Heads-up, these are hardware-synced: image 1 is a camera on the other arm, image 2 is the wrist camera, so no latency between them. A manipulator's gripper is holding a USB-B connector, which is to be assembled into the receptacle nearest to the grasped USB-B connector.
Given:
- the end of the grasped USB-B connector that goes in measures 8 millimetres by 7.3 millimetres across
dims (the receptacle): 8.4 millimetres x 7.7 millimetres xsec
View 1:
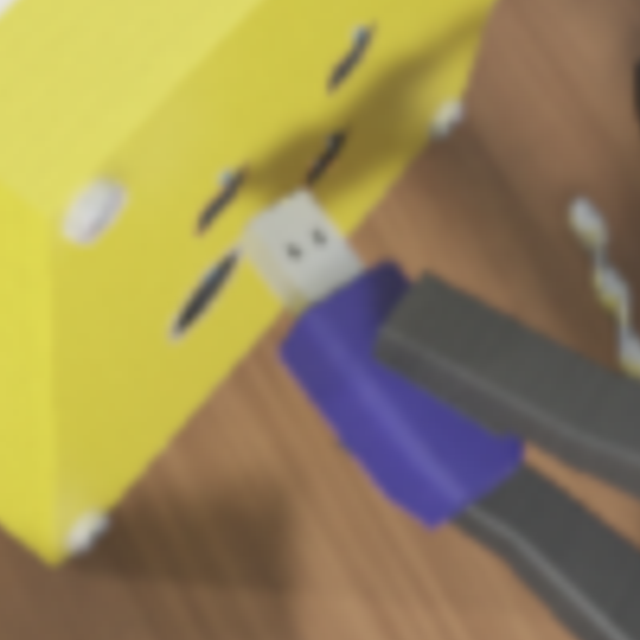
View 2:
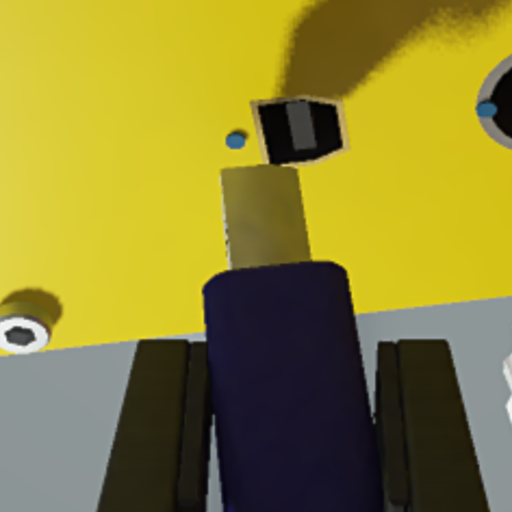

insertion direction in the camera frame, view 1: [-0.78, -0.58, 0.22]
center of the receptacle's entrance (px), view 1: (219, 202)
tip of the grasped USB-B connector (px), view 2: (258, 185)
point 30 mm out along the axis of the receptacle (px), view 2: (315, 380)
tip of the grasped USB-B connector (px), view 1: (266, 220)
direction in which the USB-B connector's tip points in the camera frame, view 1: [-0.60, -0.76, 0.26]

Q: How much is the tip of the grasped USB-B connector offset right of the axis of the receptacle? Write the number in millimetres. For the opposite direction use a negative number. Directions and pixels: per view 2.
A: -4
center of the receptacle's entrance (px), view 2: (301, 131)

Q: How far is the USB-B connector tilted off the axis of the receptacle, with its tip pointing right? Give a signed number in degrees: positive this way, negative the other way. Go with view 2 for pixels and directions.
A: -5

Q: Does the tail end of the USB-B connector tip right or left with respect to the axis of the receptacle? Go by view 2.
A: right
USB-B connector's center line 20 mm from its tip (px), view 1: (377, 361)
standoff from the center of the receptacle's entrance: 7 mm

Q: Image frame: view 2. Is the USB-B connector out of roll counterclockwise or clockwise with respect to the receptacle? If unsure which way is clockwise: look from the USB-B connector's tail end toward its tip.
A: clockwise
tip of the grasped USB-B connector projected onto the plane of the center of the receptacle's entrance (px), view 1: (221, 186)
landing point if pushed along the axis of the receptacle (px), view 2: (257, 138)

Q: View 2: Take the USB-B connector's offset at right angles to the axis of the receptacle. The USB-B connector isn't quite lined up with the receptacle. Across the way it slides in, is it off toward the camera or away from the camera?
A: away

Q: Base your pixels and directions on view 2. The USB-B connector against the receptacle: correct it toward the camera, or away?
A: toward the camera
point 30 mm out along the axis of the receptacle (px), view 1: (431, 360)
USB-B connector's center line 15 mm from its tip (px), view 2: (278, 329)

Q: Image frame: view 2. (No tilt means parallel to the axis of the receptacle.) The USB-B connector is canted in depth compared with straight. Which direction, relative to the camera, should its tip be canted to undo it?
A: Away from the camera

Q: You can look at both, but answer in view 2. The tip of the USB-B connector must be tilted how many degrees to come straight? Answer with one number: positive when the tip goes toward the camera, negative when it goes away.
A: -14°
